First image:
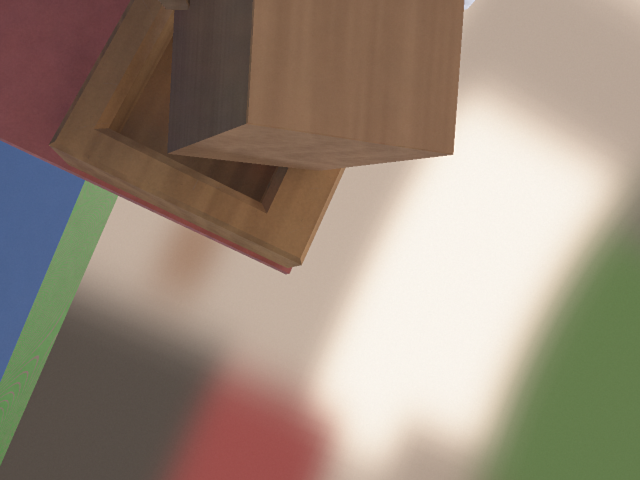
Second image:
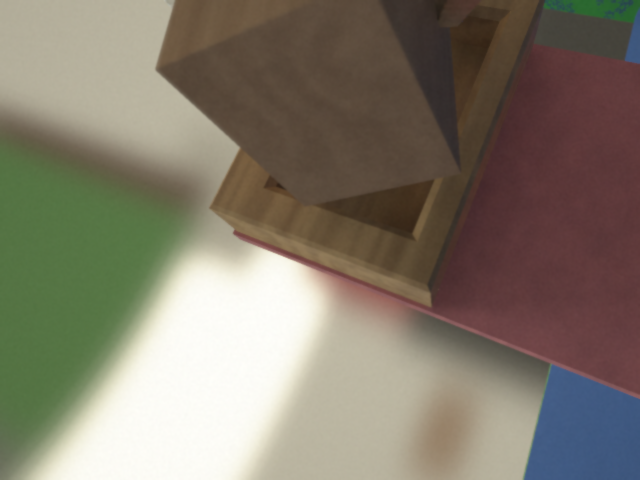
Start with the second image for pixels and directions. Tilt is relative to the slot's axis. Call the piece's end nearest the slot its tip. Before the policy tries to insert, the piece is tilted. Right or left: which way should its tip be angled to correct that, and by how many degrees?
Left, 14.0 degrees
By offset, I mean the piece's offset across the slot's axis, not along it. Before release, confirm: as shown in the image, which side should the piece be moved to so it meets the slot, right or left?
Right
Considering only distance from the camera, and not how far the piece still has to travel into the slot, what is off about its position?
It is too close to the camera
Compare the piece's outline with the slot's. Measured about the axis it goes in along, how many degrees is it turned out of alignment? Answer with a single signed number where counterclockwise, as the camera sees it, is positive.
+23.7 degrees
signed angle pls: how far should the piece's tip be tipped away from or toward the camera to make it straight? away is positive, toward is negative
+9.9°
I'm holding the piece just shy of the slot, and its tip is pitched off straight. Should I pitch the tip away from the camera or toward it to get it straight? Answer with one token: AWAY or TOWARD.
AWAY
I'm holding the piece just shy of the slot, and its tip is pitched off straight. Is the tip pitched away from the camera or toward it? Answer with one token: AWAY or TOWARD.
TOWARD
